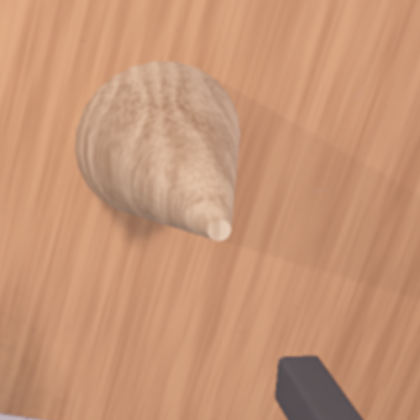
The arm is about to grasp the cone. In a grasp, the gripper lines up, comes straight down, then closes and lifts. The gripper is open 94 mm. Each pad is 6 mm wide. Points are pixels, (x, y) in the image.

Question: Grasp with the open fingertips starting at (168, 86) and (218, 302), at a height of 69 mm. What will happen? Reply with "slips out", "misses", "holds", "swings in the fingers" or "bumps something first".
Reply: holds
